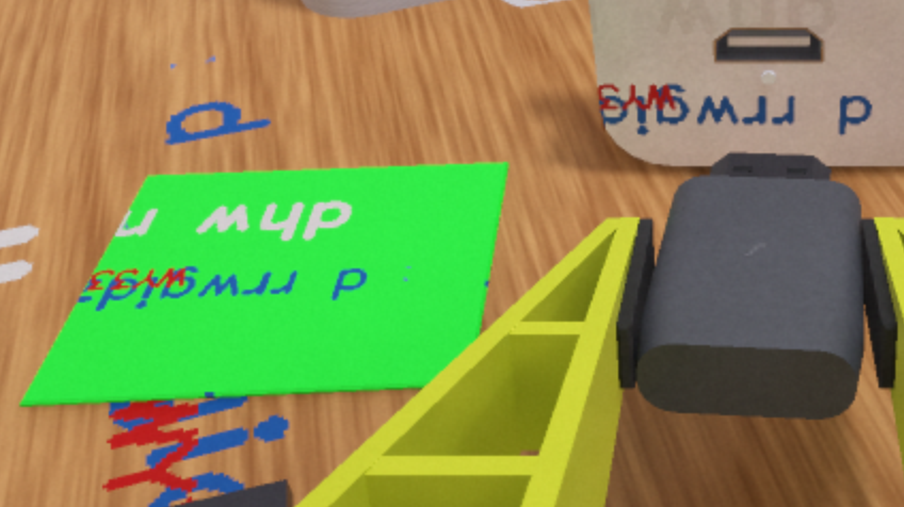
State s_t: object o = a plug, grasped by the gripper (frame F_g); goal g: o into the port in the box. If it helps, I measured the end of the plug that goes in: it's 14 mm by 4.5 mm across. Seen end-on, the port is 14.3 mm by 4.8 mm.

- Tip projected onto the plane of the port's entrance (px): [769, 45]
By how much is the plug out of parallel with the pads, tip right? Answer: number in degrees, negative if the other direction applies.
+4
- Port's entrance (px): [768, 45]
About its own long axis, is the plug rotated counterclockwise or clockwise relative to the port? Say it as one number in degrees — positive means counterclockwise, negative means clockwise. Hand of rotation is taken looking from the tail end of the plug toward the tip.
0
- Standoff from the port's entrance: 27 mm
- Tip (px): [771, 169]
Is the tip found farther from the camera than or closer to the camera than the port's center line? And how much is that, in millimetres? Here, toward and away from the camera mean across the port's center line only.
0 mm
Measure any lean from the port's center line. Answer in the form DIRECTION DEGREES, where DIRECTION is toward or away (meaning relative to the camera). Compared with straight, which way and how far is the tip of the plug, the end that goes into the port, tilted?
away 10
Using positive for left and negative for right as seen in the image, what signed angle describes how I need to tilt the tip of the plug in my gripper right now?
4°
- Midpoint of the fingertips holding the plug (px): [756, 246]
